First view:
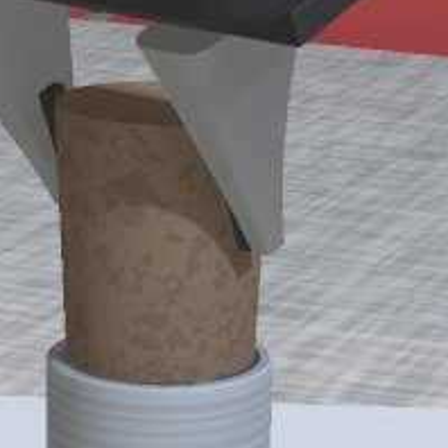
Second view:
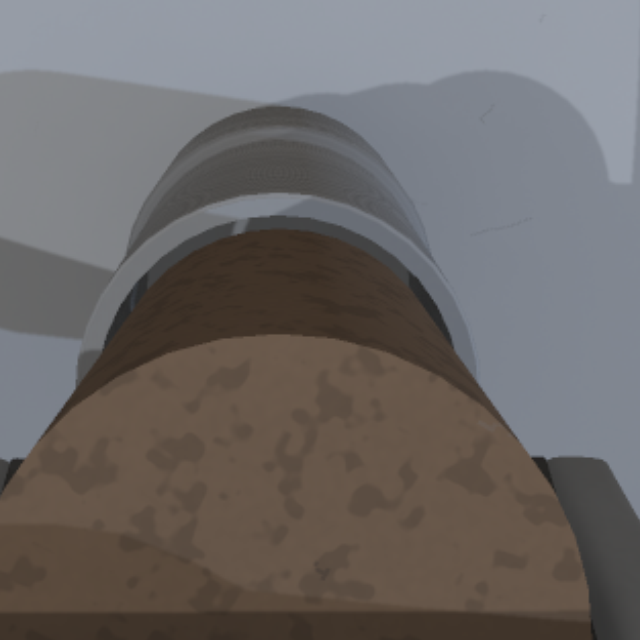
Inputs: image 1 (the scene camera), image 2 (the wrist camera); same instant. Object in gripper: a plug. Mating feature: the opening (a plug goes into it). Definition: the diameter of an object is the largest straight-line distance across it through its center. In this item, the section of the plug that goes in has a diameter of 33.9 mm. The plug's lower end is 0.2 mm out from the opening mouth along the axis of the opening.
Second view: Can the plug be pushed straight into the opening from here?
Yes. It's lined up and straight, so guide it straight in.
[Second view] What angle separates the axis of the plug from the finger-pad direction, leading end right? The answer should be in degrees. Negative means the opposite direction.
0
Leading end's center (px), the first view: (160, 353)
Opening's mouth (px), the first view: (160, 354)
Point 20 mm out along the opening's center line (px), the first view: (161, 240)
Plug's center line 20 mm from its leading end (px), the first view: (161, 239)
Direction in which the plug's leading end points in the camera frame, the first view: [-0.04, 0.95, 0.32]
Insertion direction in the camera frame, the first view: [-0.04, 0.95, 0.32]
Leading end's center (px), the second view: (279, 397)
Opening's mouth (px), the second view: (278, 395)
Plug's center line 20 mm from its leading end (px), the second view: (279, 481)
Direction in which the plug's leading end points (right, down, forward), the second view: [0.00, -0.09, 1.00]
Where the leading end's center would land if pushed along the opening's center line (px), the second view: (279, 396)
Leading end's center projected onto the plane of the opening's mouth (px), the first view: (160, 354)
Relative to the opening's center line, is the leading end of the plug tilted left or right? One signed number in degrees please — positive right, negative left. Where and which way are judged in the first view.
0
